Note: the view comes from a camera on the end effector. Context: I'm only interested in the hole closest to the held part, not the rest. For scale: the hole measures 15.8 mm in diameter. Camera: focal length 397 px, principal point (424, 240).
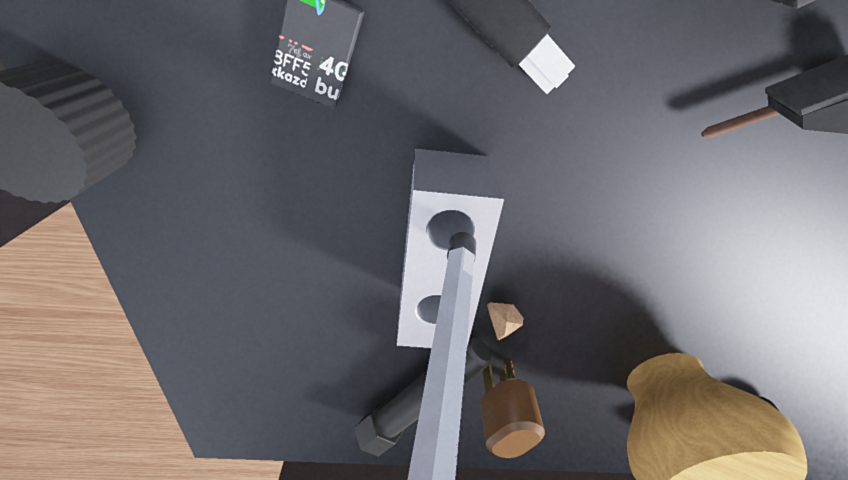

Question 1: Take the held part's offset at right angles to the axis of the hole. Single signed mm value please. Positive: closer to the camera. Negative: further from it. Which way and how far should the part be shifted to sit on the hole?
4

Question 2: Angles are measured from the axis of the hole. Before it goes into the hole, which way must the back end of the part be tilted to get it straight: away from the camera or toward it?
The back end must be tilted 2° away from the camera.

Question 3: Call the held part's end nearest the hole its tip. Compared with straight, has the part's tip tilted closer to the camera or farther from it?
Farther from the camera.

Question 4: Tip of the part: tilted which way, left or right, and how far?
9° to the right

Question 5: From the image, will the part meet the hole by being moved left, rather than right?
Yes

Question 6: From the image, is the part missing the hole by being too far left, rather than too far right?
No

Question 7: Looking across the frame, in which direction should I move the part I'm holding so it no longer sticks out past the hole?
To the left.
